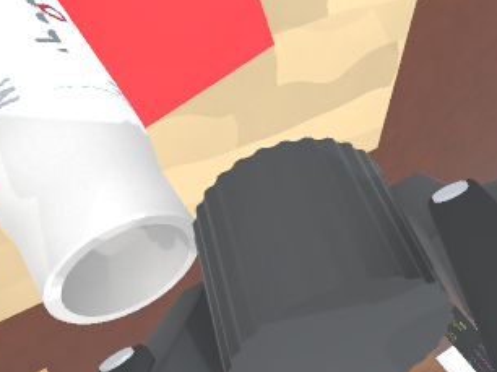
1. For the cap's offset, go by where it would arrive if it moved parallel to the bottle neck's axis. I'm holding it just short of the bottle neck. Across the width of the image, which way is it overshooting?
To the right.
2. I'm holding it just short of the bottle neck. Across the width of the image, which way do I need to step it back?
To the left.
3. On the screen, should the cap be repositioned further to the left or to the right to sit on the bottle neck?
It should be repositioned further to the left.
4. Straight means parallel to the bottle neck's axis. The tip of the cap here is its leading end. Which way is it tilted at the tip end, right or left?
right
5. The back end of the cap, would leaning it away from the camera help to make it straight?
Yes
